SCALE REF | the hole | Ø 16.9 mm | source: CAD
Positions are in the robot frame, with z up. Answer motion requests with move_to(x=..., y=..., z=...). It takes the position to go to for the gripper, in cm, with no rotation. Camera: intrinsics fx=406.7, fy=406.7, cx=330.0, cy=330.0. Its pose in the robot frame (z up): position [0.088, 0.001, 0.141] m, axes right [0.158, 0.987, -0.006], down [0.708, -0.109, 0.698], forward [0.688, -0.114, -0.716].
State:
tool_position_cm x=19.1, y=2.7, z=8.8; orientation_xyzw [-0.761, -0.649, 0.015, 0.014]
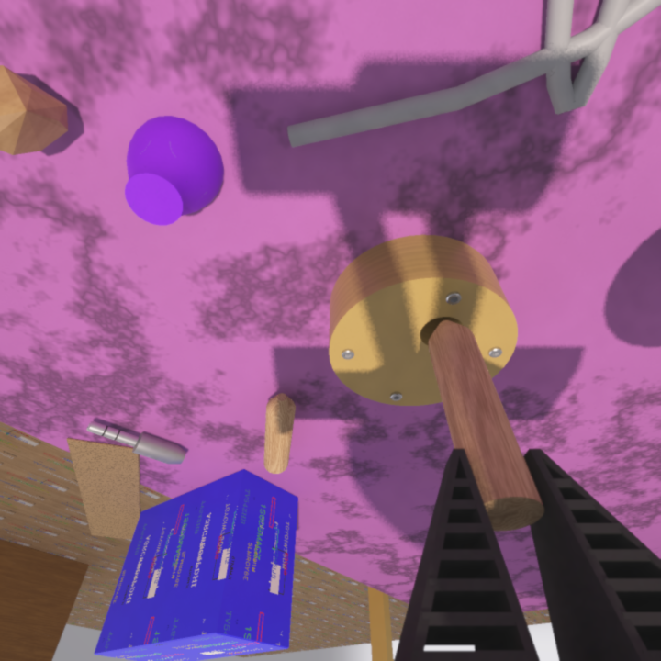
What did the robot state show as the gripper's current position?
x=19.1, y=2.7, z=8.8
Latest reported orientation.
[-0.761, -0.649, 0.015, 0.014]
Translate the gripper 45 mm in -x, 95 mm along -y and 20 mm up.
move_to(x=14.6, y=-6.8, z=10.8)
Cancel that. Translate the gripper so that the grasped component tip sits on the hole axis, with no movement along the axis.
move_to(x=19.6, y=2.6, z=8.8)
